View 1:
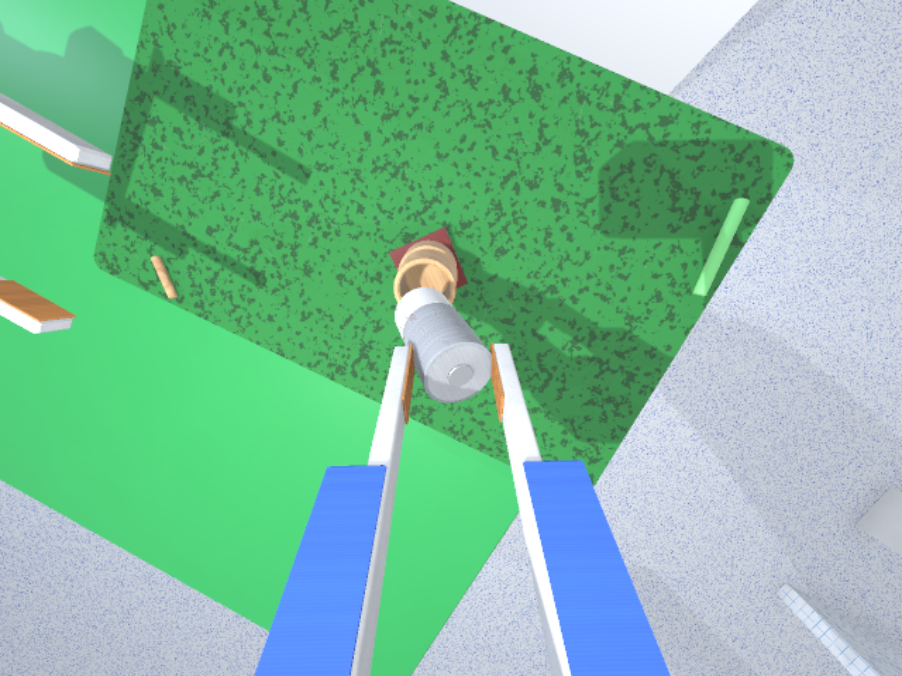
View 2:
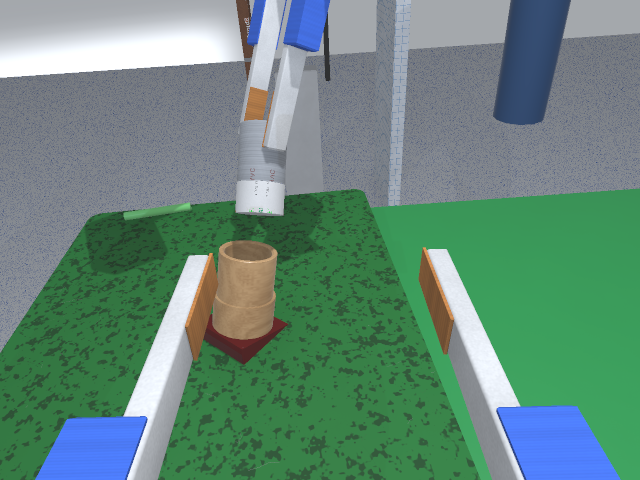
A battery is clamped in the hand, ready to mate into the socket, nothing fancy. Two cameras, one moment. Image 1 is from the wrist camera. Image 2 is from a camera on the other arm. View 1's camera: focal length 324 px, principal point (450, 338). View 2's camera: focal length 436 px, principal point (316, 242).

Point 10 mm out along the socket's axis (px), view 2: (249, 237)
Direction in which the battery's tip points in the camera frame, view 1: [-0.34, -0.50, 0.79]
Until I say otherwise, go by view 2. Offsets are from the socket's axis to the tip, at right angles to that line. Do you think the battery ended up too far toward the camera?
No
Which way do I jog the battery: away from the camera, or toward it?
toward
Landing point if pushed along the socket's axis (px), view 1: (425, 298)
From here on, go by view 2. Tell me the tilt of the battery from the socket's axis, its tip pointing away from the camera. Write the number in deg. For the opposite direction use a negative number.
-20
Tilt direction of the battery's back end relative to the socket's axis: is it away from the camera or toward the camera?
Away
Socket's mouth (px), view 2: (248, 250)
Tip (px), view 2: (259, 214)
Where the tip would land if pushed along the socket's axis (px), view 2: (256, 249)
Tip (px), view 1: (422, 313)
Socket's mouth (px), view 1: (424, 289)
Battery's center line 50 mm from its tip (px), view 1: (451, 360)
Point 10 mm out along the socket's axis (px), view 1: (423, 294)
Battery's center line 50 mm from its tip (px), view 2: (263, 141)
